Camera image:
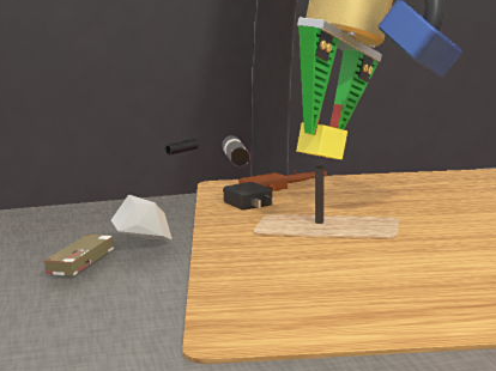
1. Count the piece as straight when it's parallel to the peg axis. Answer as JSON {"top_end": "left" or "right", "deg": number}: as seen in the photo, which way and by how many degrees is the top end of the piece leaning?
{"top_end": "right", "deg": 11}

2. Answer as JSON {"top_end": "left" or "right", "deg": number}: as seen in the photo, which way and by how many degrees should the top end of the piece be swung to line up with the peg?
{"top_end": "left", "deg": 11}

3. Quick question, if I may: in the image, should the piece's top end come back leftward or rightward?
It should come back 11° leftward.

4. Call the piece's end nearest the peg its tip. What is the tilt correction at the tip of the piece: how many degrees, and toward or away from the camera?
12° away from the camera

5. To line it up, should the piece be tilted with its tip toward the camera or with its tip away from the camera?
Tilt it 12° with its tip away from the camera.
